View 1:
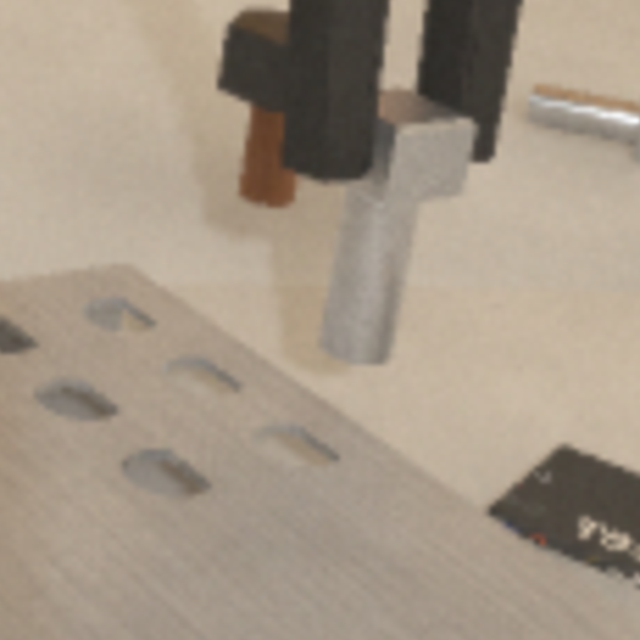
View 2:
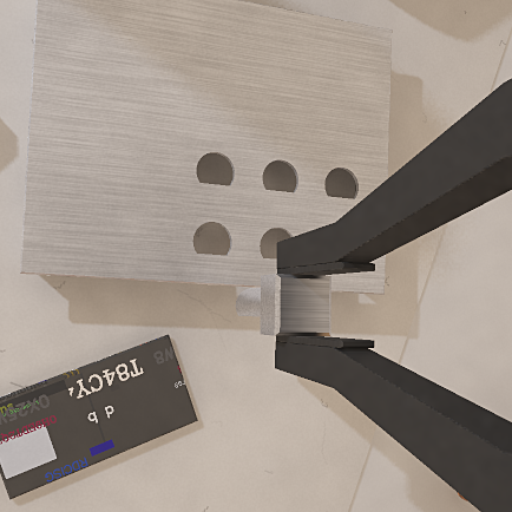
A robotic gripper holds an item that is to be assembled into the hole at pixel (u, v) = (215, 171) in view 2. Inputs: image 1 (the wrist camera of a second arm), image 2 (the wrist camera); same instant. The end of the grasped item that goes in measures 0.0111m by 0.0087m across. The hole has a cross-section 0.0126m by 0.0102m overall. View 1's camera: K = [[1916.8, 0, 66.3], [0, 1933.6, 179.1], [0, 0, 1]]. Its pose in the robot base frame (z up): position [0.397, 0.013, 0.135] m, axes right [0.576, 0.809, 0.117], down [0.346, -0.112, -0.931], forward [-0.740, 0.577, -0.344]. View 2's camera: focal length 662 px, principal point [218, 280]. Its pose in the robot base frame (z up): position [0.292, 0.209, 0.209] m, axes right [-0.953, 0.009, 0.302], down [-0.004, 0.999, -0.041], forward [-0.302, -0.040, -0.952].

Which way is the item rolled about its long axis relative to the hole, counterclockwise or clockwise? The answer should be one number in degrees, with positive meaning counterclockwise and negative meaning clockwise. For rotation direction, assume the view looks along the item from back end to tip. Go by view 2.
1.4
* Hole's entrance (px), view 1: [168, 472]
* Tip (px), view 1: [355, 348]
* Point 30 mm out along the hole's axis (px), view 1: [200, 263]
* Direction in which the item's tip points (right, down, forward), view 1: [-0.12, 0.93, 0.34]
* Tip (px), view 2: [252, 305]
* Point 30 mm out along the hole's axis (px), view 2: [248, 150]
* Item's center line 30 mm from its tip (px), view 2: [292, 305]
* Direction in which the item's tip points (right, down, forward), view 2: [-0.30, 0.04, 0.95]
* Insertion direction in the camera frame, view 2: [-0.30, 0.04, 0.95]
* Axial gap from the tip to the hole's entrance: 6.2 mm
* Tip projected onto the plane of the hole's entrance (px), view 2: [245, 306]
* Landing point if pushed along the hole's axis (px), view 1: [348, 386]
